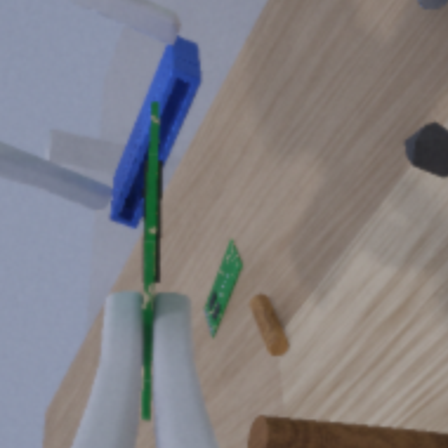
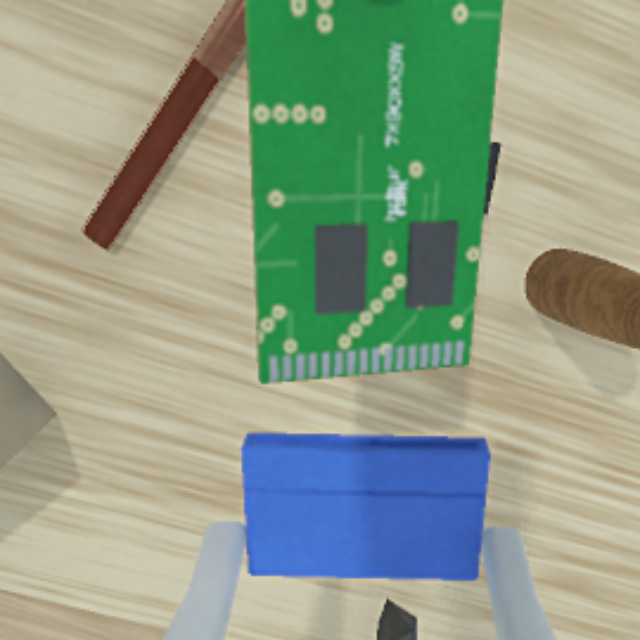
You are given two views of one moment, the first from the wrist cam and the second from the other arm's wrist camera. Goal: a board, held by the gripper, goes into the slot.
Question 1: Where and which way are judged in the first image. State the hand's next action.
Turn the board 21° clockwise, as seen from its back end. Then push it straight in.
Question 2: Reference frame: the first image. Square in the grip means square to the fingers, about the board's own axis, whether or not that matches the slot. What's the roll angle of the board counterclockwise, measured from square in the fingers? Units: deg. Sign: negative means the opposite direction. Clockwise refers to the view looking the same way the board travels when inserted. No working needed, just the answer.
0
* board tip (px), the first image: (153, 177)
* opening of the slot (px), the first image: (153, 154)
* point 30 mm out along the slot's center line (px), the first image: (152, 219)
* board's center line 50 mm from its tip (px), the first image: (148, 312)
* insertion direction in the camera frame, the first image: [0.02, -0.61, 0.79]
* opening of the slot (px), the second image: (366, 442)
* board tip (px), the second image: (367, 373)
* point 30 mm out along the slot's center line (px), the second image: (370, 245)
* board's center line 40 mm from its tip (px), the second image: (376, 73)
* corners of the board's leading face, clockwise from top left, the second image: (258, 381), (464, 362), (469, 365), (261, 384)
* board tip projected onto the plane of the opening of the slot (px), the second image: (366, 441)
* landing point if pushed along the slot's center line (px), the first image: (154, 154)
